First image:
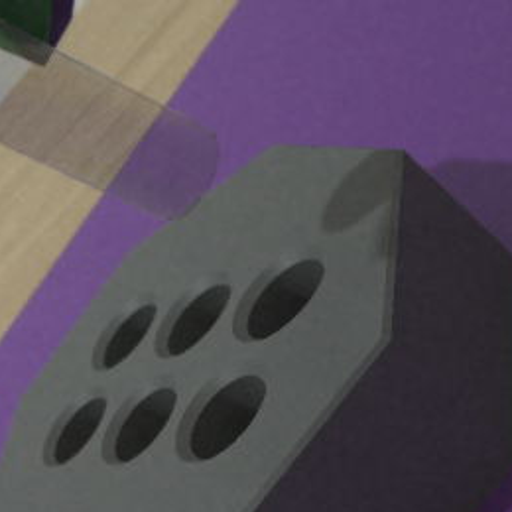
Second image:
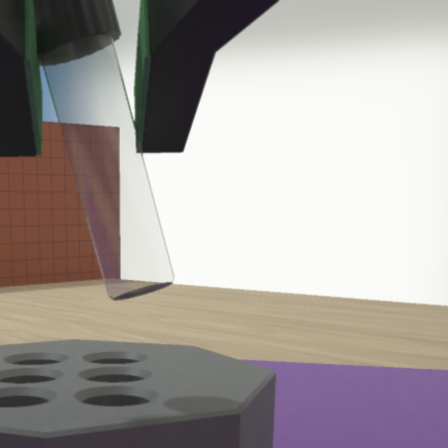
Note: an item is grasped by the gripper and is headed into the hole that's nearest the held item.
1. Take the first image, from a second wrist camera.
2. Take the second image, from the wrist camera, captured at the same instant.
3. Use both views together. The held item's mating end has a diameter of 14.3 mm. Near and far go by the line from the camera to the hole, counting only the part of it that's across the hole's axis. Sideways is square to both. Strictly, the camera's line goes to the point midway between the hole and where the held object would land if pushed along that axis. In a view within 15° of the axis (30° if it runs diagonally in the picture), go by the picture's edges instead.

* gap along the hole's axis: 22 mm
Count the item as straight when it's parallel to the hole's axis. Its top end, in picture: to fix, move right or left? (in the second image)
right
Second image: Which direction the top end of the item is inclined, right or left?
It is inclined to the left.
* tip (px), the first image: (189, 177)
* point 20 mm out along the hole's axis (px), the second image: (114, 301)
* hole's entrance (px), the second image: (115, 395)
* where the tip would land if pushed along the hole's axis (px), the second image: (142, 394)
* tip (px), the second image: (142, 291)
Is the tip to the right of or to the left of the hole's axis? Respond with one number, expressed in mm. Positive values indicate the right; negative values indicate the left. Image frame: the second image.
6
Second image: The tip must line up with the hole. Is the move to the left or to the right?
left
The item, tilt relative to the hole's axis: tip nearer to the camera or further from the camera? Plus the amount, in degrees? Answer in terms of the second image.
further, 1°
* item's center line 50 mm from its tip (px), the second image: (73, 39)
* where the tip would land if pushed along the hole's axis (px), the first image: (290, 263)
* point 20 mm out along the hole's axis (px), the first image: (185, 215)
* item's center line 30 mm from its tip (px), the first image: (18, 92)
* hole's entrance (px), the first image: (277, 293)
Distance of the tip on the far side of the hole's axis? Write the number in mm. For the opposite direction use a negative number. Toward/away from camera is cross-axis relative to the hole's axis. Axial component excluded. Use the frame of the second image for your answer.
1
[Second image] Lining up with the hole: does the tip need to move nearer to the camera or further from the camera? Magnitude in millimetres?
nearer, 1 mm
